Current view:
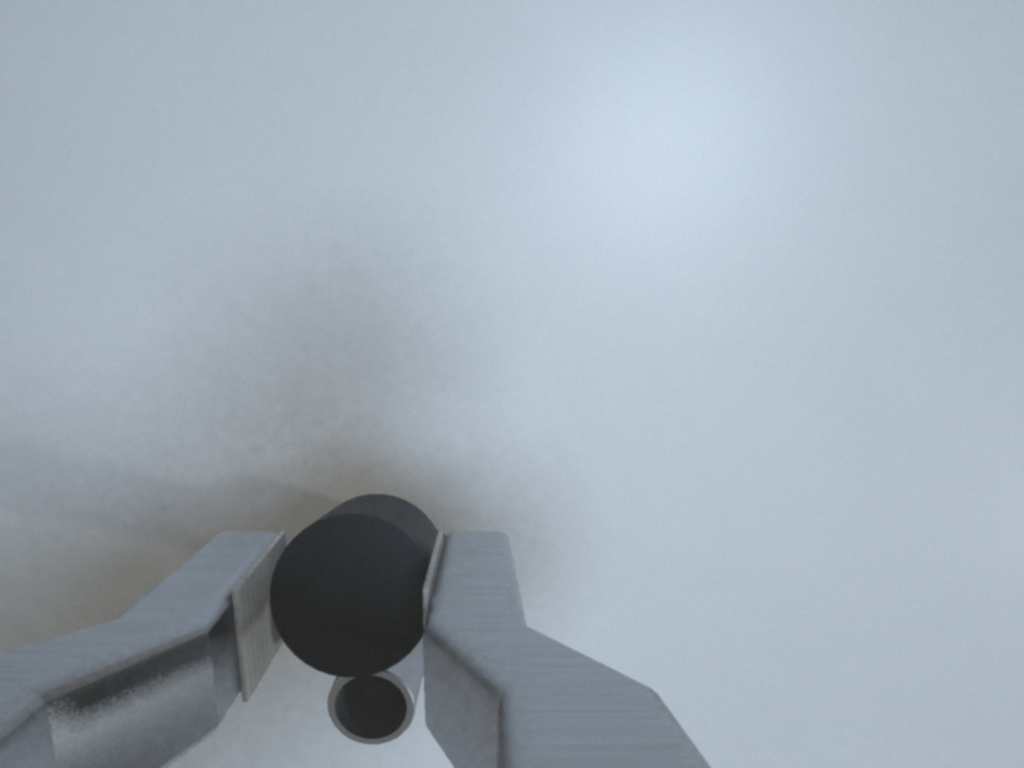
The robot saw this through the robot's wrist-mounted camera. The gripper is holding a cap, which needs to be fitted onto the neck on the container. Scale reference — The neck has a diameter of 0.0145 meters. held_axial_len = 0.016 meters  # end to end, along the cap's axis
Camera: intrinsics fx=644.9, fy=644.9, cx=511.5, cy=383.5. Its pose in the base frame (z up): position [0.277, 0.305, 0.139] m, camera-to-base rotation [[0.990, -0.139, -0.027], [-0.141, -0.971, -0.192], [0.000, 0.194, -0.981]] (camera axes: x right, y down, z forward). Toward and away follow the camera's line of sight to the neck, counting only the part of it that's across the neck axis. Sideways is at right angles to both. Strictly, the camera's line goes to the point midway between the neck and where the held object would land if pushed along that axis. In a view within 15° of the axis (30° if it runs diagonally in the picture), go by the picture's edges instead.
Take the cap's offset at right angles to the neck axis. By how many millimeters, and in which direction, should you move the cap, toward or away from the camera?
27 mm away from the camera

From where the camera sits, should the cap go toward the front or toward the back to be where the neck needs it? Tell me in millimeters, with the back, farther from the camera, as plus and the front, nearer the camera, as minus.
+27 mm

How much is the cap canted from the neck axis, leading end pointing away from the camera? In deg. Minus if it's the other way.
11

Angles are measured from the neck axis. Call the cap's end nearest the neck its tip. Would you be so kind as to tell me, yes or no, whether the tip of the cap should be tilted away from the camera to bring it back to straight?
No

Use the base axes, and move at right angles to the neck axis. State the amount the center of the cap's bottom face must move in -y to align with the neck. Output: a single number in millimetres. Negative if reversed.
27

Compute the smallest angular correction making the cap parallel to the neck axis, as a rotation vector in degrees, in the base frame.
[12, -3, 0]

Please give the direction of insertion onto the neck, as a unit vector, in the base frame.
[0.00, 0.00, -1.00]
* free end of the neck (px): x=370, y=707
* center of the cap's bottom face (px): x=376, y=561
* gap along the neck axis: 4 mm
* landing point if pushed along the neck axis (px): x=382, y=548
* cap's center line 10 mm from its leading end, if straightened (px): x=361, y=596
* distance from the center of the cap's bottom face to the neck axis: 28 mm
